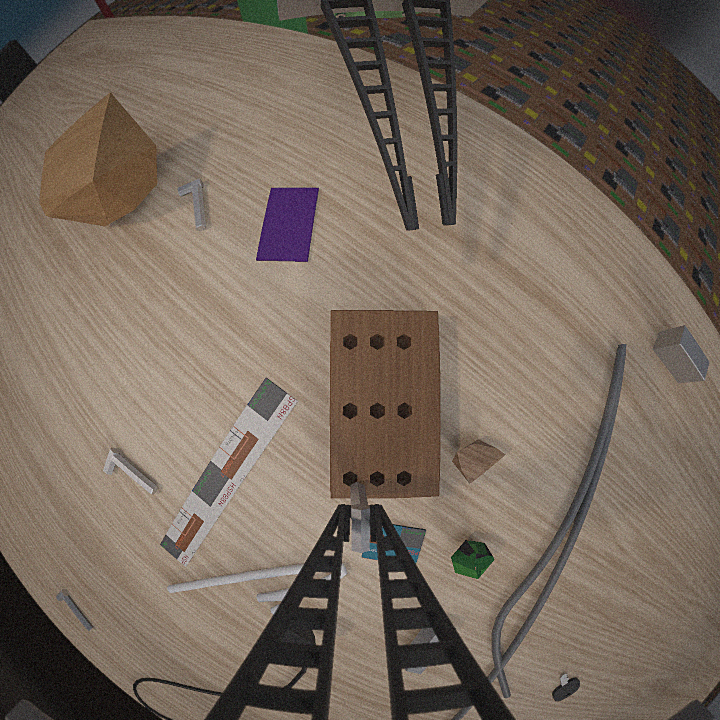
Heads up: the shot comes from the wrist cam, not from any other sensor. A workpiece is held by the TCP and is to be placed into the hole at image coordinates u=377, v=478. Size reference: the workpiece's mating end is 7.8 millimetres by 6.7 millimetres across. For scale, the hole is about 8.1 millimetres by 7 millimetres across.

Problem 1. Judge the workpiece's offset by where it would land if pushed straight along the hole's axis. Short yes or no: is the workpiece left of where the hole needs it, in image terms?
Yes
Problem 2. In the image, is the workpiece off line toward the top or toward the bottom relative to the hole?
Toward the bottom
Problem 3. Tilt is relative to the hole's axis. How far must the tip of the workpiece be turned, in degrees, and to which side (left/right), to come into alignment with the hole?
2 degrees, right
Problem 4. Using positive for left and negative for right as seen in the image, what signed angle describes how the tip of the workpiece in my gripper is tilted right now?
2°
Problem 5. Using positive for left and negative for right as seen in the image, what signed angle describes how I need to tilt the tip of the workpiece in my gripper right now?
-2°
